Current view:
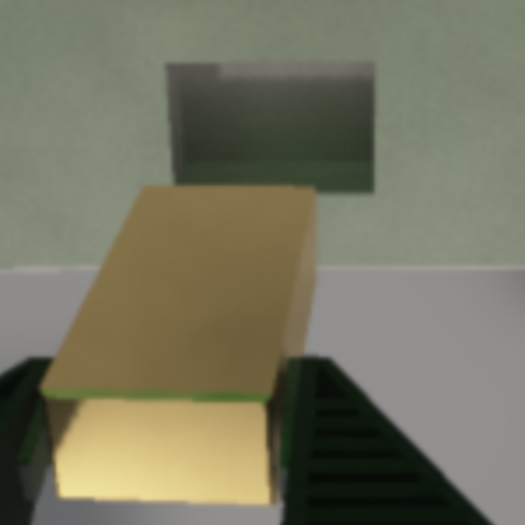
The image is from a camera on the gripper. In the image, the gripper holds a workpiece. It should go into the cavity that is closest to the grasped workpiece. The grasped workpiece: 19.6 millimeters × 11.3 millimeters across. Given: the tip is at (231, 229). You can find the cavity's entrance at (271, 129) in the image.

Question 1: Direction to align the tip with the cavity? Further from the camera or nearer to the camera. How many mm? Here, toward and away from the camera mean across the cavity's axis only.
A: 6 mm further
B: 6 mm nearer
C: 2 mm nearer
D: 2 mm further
C

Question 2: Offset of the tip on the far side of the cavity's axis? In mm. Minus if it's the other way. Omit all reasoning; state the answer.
+2

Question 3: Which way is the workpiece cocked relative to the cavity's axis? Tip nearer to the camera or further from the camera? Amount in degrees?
Further, 1 degree

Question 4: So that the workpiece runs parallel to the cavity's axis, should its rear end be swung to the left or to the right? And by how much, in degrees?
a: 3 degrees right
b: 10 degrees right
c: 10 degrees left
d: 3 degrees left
a

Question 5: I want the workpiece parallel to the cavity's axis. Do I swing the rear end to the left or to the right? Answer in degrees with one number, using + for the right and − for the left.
+3

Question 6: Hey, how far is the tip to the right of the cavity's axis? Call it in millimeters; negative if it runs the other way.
-3

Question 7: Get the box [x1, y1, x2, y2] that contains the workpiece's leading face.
[149, 188, 312, 270]

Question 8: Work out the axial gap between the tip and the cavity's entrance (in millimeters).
27 mm

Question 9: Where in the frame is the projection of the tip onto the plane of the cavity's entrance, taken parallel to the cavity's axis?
(249, 141)

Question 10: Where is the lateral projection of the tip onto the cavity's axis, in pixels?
(257, 215)
